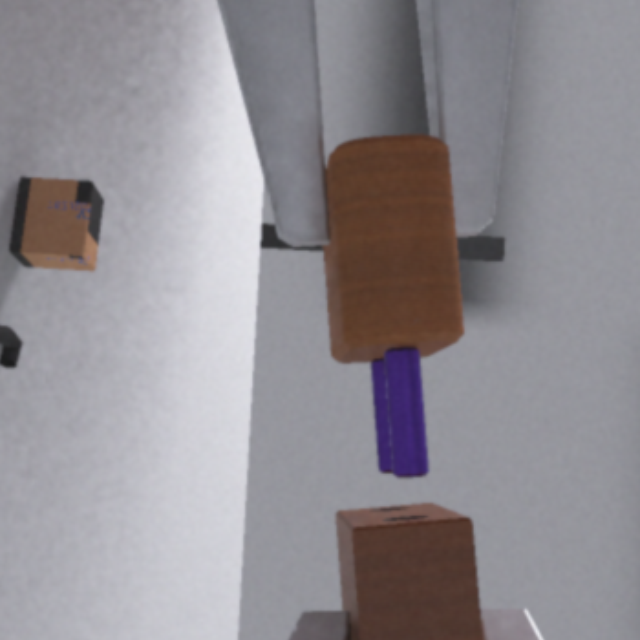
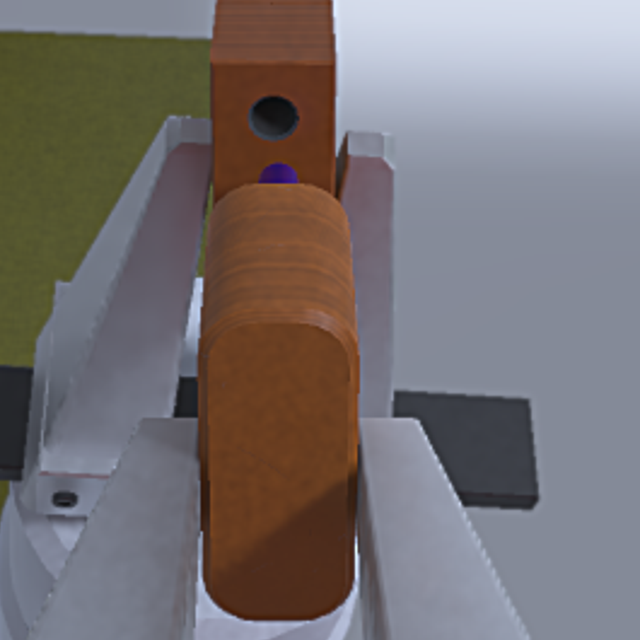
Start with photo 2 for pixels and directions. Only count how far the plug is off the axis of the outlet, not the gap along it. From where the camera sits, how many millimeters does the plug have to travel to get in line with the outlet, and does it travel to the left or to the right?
0.7 mm, to the left
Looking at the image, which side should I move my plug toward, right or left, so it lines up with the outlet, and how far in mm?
Left, 0.7 mm
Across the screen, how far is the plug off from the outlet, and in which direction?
0.7 mm to the right
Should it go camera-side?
Yes.
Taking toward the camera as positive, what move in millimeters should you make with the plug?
5.0 mm
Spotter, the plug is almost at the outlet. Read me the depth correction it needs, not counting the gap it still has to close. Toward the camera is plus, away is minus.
+5.0 mm
